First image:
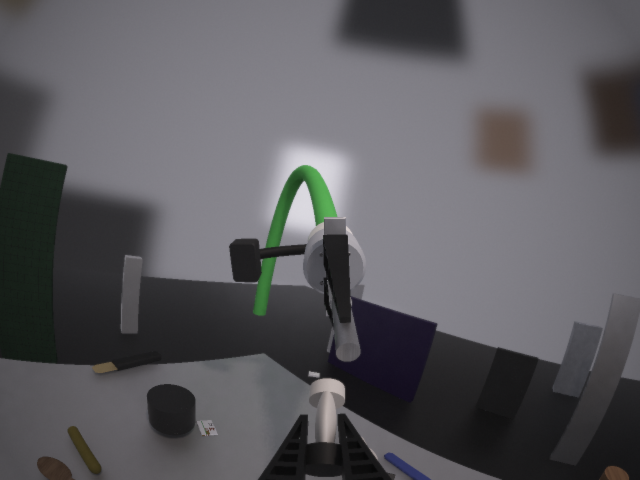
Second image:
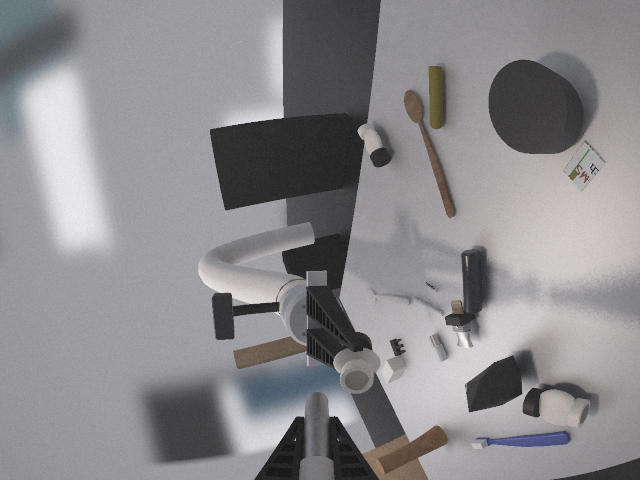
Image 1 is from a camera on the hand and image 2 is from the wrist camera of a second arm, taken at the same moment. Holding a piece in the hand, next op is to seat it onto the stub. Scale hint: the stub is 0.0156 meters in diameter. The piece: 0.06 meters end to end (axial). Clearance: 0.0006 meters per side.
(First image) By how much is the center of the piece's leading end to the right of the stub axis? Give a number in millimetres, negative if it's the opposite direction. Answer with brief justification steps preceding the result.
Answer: Leading end at (327, 388), stub at (348, 352)
Gap along the axis ≈ 4.8 mm
Pushed straight on, it lands at (327, 383)
Its miss has a component of 23.9 px left
Scale that way ≈ 1.53 px/mm
Offset = 23.9 / 1.53 = 15.6 mm
Answer: -15.6

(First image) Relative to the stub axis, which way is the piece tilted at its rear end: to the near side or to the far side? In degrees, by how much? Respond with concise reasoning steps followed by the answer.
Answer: Leading end at (327, 388)
50 mm back along its center line: (324, 455)
If it were straight, that would be at (329, 450)
The difference has a component of 5.6 px to the far side
At about 0.84 px/mm, that's 5.6 / 0.84 = 6.7 mm
Its rear end leans asin(6.7 / 50) = 8° that way, so its leading end points to the near side
Answer: 8 degrees to the far side

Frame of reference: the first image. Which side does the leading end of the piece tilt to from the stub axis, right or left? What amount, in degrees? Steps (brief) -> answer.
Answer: Leading end at (327, 388)
50 mm back along its center line: (324, 455)
If it were straight, that would be at (329, 450)
The difference has a component of 6.4 px left
At about 1.85 px/mm, that's 6.4 / 1.85 = 3.5 mm
Its rear end leans asin(3.5 / 50) = 4° that way, so its leading end points right
Answer: 4 degrees right

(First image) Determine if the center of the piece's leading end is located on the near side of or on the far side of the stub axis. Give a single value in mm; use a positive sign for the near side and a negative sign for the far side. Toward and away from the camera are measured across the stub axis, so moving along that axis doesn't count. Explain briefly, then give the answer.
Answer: The first image: leading end at (327, 388), stub at (348, 352)
The second image: leading end at (356, 380), stub at (316, 401)
Let g be the gap along the axis, d the offset away from the first image's camera, and s the offset to the right in the first image
s ≈ -15.5 mm
In the first image it looks 22.4 mm out along the axis: 0.64 g + 0.77 d + 0.05 s = 22.4
In the second image it looks 27.3 mm across the axis (right is positive): 1.0 d - 0.08 s = 27.3
Solving: g = 4.9 mm, d = 26.1 mm
Answer: -26.1

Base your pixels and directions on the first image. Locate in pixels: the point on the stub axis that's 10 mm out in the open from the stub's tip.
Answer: (349, 362)

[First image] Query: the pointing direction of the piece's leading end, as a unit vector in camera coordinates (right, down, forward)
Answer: [0.06, -0.40, 0.91]

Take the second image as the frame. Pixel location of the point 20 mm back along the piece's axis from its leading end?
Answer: (357, 366)

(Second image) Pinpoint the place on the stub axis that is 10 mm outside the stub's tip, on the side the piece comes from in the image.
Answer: (316, 393)

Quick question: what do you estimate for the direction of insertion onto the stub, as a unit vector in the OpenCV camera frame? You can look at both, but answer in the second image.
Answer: [0.00, 0.00, -1.00]

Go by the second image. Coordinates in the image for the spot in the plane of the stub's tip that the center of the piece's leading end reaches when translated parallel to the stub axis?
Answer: (357, 384)

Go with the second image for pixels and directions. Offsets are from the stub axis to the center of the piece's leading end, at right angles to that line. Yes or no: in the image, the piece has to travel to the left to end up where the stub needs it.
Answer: Yes
